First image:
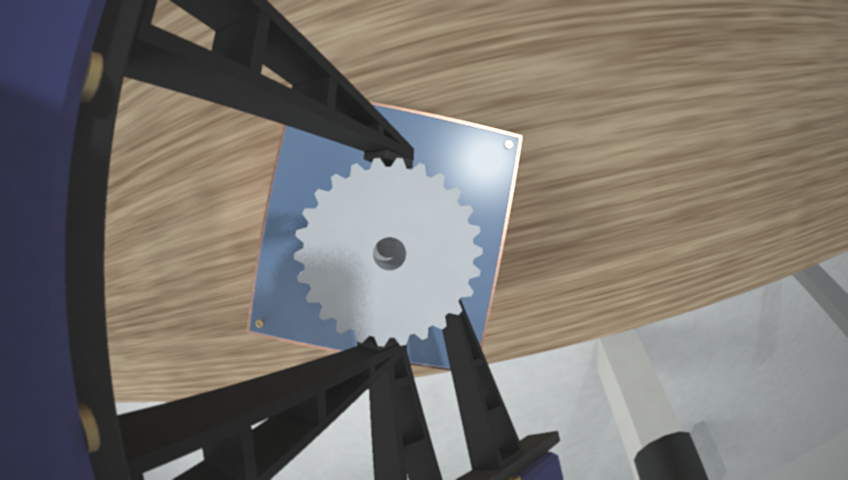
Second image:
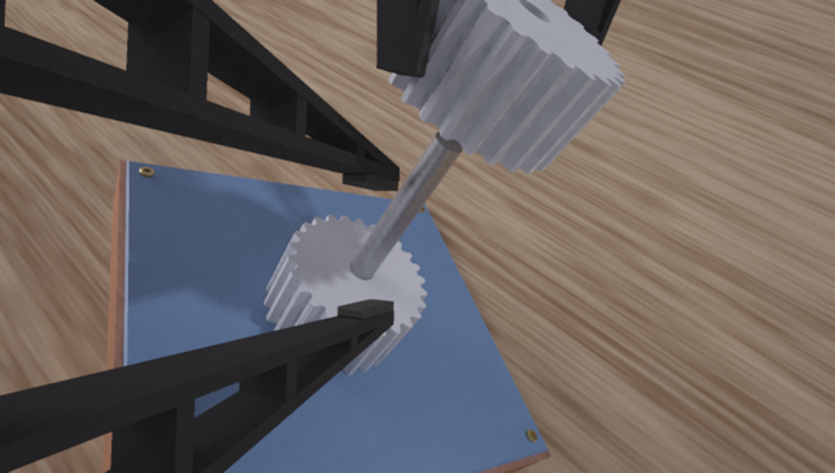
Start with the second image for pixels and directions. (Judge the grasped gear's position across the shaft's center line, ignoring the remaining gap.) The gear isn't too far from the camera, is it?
Yes, it is.
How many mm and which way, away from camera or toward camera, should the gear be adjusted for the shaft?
0.9 mm toward the camera.
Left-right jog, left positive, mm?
-1.1 mm
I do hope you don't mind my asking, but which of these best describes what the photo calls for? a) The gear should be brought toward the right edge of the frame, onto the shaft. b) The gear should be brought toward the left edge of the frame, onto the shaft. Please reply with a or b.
a
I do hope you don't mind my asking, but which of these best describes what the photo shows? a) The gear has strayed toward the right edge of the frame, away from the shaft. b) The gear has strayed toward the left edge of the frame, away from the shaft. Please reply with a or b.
b
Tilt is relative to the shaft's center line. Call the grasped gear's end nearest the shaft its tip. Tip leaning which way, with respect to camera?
Away from the camera.
